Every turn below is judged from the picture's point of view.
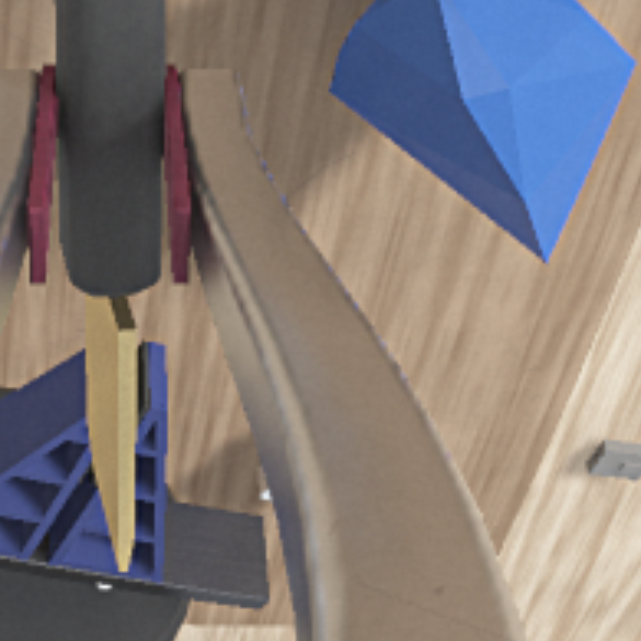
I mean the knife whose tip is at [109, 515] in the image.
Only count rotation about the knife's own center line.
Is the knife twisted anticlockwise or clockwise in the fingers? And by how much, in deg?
anticlockwise, 10°

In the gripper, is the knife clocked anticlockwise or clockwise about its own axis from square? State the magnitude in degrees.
anticlockwise, 10°
